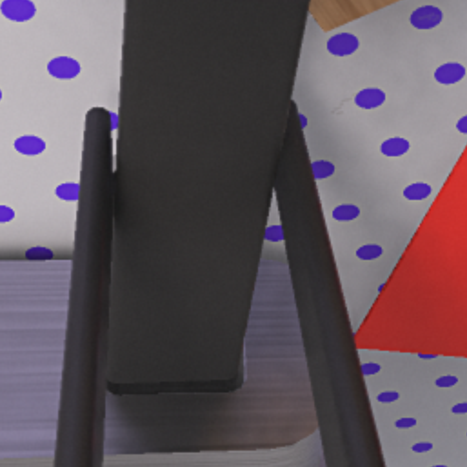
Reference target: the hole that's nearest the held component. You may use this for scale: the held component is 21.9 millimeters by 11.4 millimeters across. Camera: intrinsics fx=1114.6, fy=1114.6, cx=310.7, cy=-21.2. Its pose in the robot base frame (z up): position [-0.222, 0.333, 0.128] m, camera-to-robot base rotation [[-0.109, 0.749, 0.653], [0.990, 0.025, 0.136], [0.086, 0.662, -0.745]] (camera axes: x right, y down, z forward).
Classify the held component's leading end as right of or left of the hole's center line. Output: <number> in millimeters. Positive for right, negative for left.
-0.6

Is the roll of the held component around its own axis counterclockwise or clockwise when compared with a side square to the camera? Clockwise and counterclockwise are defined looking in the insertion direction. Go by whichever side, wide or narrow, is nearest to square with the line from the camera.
counterclockwise

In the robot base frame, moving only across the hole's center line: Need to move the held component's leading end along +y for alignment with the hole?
yes

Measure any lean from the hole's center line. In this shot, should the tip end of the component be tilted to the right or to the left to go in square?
It should be tilted to the right.

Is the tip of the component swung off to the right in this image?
No.

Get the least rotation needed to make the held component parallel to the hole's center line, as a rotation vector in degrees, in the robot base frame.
[0, 2, 2]

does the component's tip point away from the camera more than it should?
no

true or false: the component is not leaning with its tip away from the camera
true

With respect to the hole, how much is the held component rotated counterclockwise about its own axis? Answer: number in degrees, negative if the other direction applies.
2

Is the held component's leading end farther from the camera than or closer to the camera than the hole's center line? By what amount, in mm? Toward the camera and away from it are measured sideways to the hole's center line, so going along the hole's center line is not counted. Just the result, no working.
closer, 1.1 mm

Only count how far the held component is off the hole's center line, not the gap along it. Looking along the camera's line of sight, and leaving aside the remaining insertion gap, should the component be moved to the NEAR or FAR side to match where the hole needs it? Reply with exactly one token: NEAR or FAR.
FAR

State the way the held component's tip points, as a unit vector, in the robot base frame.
[1.00, -0.04, 0.03]

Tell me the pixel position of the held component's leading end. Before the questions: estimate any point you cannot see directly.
(171, 350)

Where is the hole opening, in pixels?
(174, 356)

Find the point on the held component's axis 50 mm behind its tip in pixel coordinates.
(196, 149)

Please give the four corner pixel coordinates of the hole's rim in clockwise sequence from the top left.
(106, 324), (242, 321), (245, 390), (102, 394)

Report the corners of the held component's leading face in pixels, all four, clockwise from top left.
(105, 322), (234, 319), (239, 379), (104, 384)

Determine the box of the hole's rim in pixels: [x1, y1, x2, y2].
[102, 321, 245, 394]

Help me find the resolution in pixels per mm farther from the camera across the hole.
5.4

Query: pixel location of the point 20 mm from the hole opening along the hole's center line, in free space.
(178, 290)

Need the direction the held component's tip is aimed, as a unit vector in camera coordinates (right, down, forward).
[-0.15, 0.77, 0.62]

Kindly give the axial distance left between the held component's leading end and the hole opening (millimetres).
3.9 mm

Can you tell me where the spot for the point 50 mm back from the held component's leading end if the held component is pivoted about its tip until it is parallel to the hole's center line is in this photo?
(181, 158)

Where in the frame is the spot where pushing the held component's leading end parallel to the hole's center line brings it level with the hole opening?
(171, 362)
